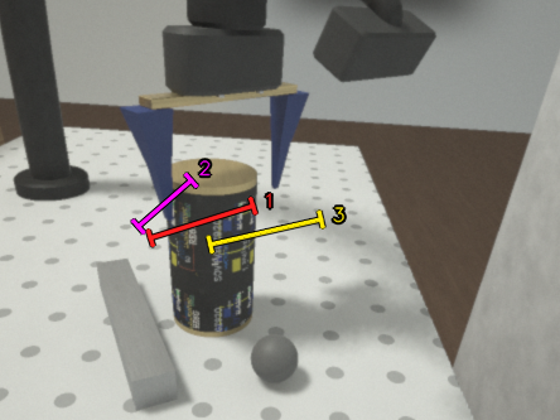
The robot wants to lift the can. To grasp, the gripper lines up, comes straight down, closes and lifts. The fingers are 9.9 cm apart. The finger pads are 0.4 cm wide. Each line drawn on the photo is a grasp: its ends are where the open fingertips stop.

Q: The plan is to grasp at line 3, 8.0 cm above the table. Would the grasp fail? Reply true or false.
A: true
